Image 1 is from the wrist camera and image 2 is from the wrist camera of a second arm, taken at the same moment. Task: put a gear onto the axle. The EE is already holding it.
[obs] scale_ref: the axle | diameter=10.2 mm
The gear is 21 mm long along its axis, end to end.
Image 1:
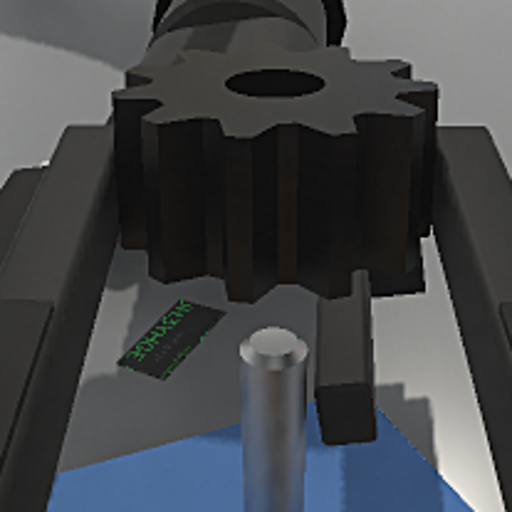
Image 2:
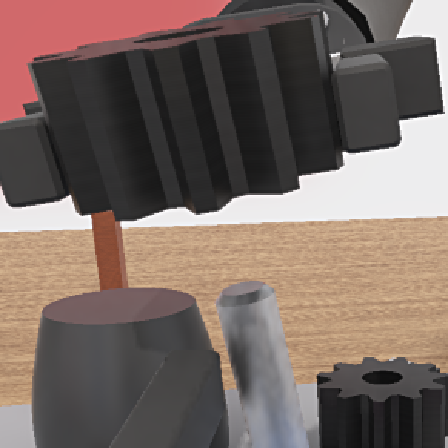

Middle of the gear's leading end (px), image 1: [275, 229]
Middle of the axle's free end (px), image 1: [273, 341]
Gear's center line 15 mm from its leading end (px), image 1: [275, 127]
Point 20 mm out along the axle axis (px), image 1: [273, 223]
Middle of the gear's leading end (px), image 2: [214, 177]
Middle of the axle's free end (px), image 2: [242, 288]
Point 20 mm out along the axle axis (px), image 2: [214, 169]
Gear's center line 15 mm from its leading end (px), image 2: [190, 79]
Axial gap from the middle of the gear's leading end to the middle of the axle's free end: 18.9 mm
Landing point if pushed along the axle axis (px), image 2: [241, 288]
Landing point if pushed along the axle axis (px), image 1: [274, 339]
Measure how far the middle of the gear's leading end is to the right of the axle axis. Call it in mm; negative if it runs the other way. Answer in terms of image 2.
-0.3
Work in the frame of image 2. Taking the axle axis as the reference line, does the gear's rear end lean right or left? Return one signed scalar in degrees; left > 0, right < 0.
1
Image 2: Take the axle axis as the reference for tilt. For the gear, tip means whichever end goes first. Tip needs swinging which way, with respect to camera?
Toward the camera.
